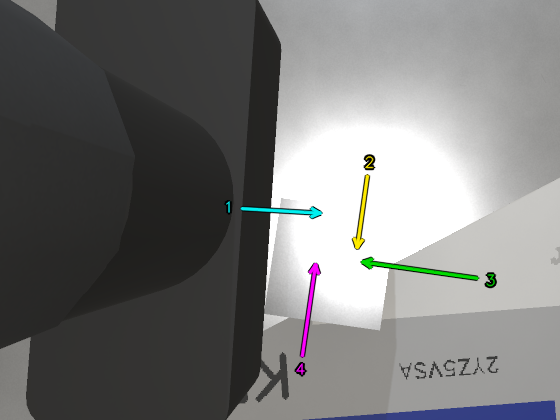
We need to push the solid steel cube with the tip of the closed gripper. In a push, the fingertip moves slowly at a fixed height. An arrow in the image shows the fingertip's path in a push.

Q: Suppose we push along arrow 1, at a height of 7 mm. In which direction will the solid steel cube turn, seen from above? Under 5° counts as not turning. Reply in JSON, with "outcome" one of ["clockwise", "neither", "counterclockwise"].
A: {"outcome": "clockwise"}
